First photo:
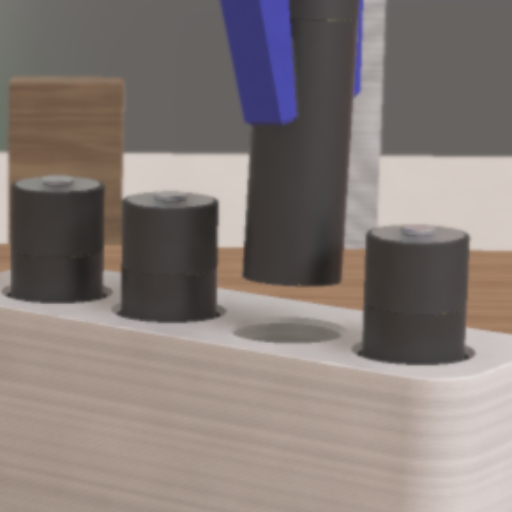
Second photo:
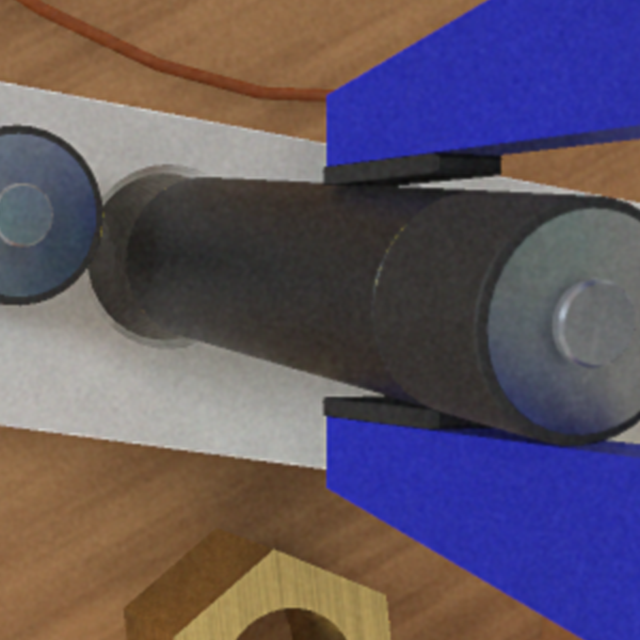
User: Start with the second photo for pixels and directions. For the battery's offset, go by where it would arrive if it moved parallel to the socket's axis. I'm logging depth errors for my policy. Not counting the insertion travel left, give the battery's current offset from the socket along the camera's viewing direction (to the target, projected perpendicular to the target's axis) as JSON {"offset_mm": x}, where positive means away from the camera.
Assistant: {"offset_mm": -0.7}
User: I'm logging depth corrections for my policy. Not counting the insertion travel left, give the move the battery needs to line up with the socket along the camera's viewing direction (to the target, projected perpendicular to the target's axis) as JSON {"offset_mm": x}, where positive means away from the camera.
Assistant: {"offset_mm": 0.7}
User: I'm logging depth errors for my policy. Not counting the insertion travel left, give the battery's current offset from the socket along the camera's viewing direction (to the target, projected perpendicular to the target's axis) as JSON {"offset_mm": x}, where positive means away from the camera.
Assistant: {"offset_mm": -0.7}
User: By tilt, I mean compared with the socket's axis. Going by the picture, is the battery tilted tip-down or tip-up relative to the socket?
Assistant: tip-up
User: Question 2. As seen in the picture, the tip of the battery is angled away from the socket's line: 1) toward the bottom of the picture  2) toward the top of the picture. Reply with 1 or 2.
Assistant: 2
